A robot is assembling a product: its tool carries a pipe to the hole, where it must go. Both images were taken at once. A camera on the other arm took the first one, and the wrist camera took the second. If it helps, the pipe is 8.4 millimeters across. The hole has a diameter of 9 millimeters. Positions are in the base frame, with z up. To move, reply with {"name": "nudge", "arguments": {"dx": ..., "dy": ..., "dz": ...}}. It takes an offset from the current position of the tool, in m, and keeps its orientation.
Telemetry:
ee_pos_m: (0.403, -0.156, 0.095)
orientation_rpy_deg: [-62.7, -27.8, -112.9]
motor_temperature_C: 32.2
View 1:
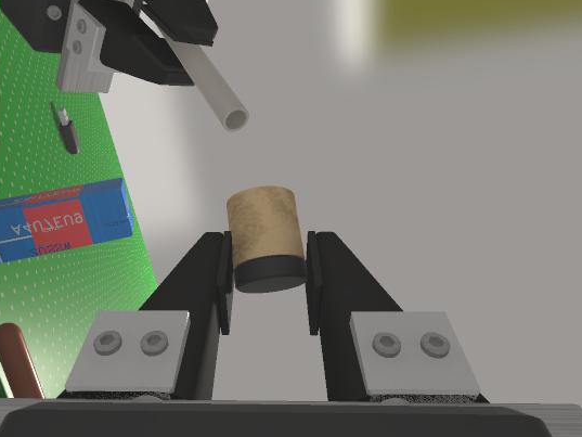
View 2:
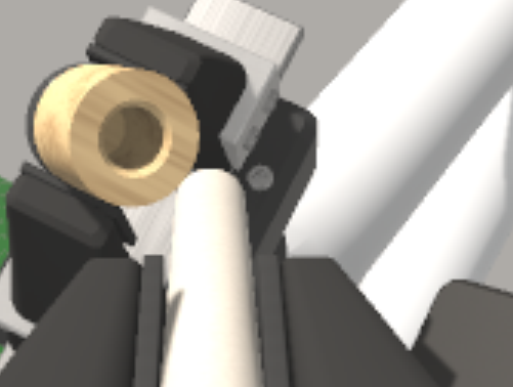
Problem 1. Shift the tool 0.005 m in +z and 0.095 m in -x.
{"name": "nudge", "arguments": {"dx": -0.095, "dy": 0.000, "dz": 0.005}}
